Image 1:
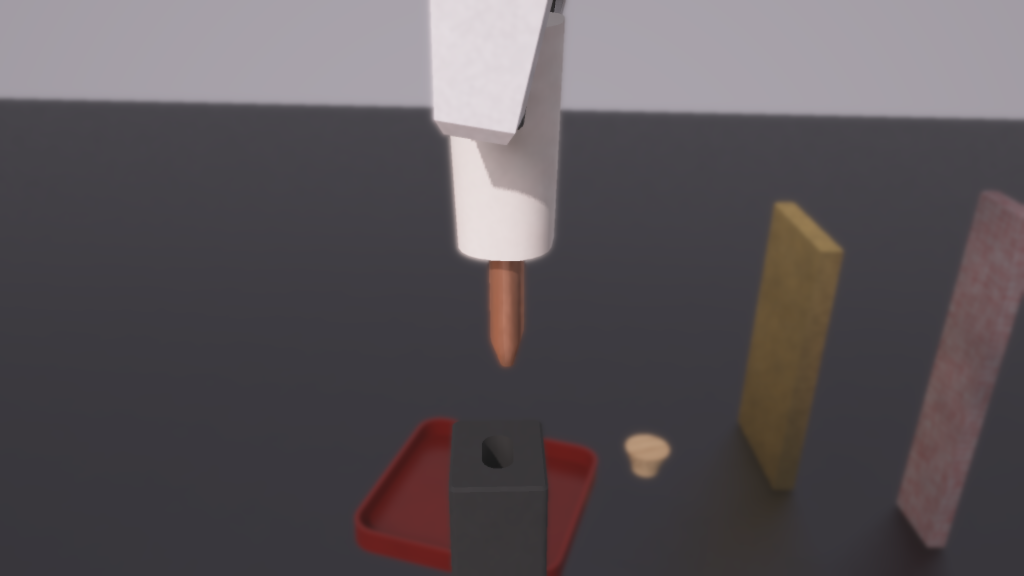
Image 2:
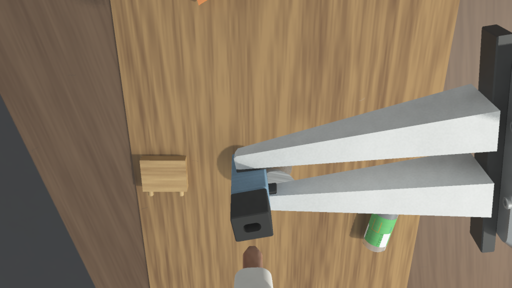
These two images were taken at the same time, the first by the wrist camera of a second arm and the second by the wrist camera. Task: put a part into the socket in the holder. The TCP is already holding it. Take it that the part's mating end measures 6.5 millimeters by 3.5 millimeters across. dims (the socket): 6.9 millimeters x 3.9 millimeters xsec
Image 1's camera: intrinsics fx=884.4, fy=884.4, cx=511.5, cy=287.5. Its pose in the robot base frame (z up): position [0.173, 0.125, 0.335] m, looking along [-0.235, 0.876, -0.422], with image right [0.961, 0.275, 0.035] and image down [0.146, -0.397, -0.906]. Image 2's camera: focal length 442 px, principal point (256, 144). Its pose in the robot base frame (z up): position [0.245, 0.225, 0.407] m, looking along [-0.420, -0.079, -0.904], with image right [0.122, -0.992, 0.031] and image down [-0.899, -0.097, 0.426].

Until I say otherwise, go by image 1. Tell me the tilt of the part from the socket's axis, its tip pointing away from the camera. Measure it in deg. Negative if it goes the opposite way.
0
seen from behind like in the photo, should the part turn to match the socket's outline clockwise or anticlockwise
anticlockwise
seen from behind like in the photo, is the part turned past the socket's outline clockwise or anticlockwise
clockwise
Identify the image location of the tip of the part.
(507, 360)
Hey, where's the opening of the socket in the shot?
(497, 451)
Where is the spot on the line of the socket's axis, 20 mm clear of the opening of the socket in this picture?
(496, 302)
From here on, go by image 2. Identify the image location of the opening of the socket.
(252, 227)
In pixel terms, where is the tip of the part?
(252, 247)
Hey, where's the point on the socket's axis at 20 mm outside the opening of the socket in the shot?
(253, 265)
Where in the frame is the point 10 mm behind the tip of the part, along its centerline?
(252, 268)
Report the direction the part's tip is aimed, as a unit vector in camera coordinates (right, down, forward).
[-0.03, -0.46, 0.89]
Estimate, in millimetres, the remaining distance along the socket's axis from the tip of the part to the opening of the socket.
13 mm
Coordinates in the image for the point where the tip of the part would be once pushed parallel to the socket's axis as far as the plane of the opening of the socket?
(251, 225)
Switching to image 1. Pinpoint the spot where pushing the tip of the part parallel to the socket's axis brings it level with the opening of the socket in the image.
(508, 451)
